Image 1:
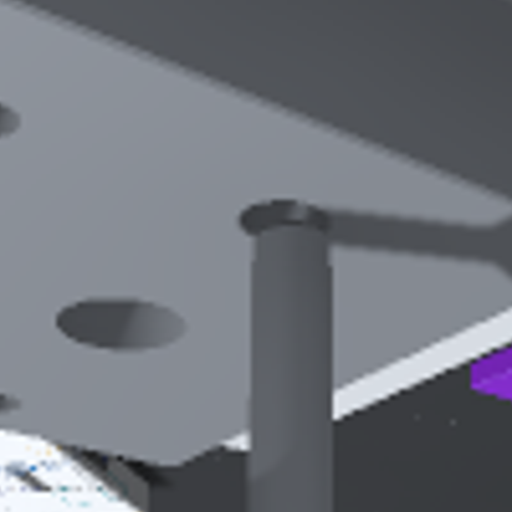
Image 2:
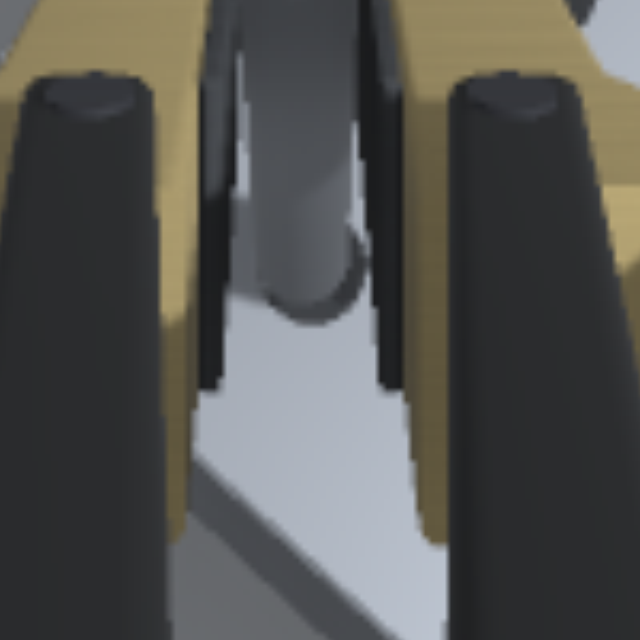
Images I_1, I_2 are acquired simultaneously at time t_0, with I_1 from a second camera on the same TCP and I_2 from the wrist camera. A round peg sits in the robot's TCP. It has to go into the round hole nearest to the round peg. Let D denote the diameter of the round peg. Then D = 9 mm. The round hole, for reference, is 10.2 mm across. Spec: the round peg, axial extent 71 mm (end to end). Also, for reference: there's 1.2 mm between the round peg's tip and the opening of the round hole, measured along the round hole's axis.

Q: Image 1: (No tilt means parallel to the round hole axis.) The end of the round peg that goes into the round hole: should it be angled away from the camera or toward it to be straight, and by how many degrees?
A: Away from the camera, 2°
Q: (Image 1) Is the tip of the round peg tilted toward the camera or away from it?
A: toward
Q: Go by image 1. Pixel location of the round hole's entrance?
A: (284, 222)
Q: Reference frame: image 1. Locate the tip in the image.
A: (291, 232)
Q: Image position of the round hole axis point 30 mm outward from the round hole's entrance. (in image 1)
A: (280, 478)
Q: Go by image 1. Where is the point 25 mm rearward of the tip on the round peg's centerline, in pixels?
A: (290, 446)
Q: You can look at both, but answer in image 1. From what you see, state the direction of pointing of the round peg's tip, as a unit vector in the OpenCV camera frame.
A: [-0.01, -0.90, 0.44]
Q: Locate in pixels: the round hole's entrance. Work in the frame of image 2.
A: (311, 264)
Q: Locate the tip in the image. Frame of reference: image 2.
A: (301, 258)
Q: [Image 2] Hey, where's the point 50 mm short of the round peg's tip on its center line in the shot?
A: (298, 16)
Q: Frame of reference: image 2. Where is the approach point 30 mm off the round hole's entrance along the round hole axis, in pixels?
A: (312, 148)
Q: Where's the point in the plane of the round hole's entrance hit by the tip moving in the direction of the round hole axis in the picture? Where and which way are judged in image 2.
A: (301, 262)
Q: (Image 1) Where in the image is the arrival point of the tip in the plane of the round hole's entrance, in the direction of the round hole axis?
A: (292, 223)
